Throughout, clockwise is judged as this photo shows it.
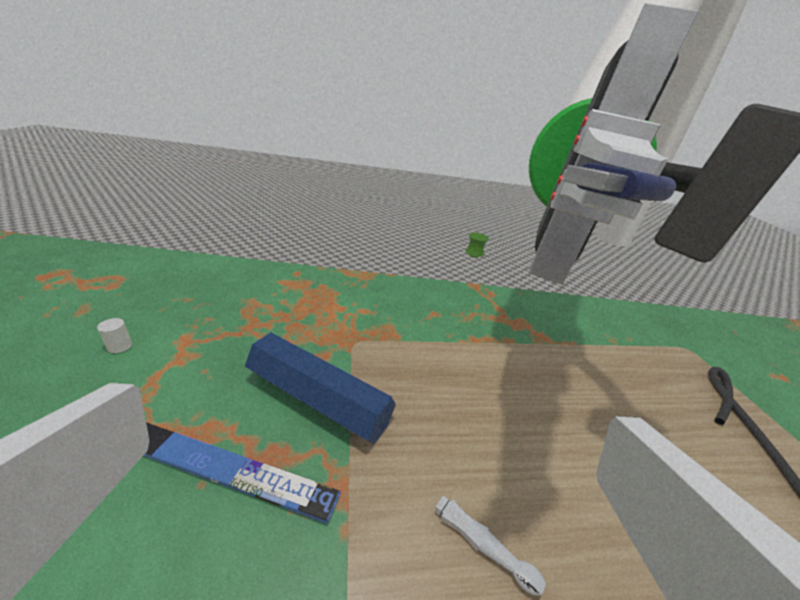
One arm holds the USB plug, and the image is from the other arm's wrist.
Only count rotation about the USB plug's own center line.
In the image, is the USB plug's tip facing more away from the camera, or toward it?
toward
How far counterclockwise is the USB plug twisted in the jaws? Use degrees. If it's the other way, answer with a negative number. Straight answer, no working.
4
